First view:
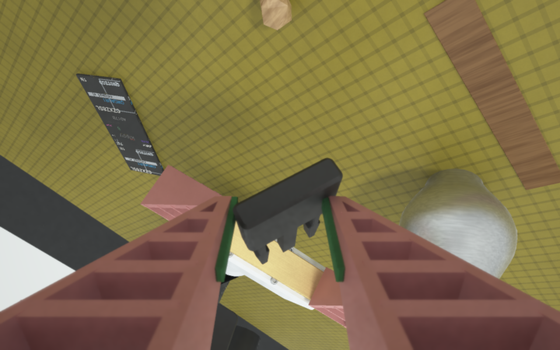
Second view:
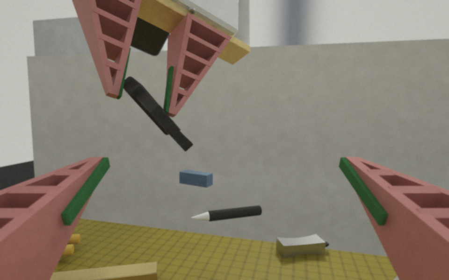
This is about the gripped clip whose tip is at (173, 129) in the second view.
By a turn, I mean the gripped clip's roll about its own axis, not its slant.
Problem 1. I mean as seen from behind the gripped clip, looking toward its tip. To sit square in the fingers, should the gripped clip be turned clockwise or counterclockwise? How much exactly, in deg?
29.7° clockwise
